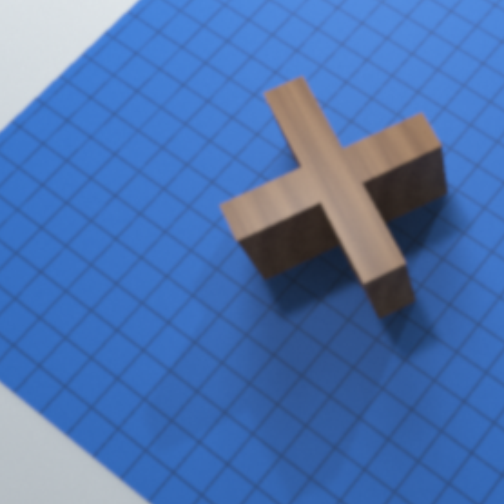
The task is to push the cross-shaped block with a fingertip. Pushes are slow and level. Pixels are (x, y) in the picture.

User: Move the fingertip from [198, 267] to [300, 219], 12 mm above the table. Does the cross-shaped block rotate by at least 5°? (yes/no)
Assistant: no
